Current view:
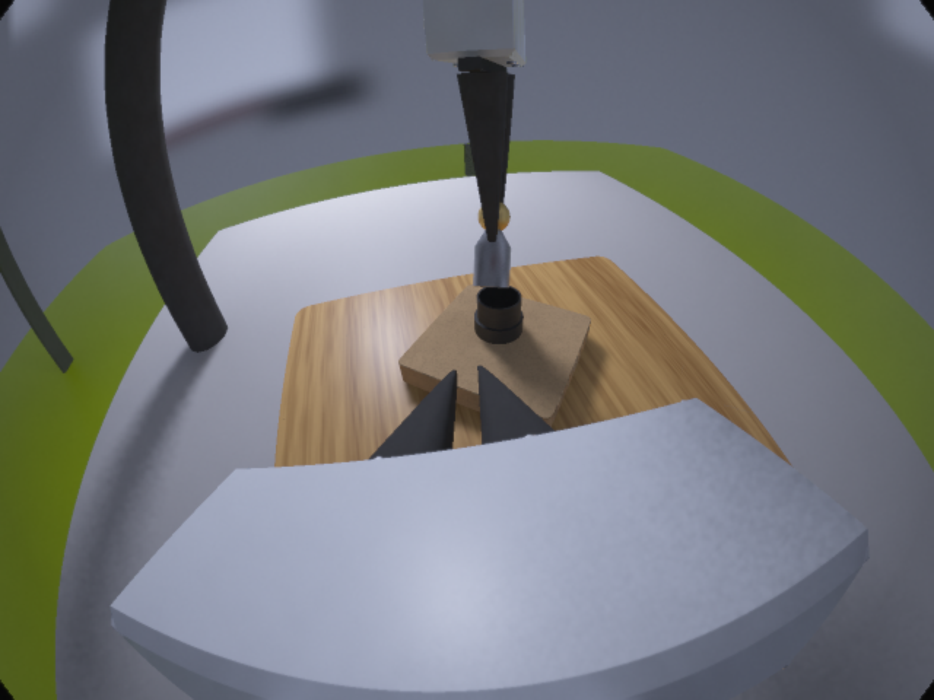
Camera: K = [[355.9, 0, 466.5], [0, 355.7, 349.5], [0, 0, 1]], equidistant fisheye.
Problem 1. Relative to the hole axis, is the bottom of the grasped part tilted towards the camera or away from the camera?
Towards
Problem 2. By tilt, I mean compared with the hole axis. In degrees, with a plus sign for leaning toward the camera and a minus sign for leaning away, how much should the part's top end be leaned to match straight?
+33°
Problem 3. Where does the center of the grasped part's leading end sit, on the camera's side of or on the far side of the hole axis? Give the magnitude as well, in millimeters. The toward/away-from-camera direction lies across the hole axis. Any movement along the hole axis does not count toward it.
Far side, 1 mm
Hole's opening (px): (499, 296)
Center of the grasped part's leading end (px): (491, 287)
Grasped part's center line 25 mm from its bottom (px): (492, 247)
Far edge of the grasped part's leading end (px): (490, 287)
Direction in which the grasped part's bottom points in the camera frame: [-0.04, 0.98, 0.17]
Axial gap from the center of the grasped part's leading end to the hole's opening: 6 mm
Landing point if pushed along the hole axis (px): (491, 295)
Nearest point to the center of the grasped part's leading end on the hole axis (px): (499, 288)
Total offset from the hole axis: 5 mm
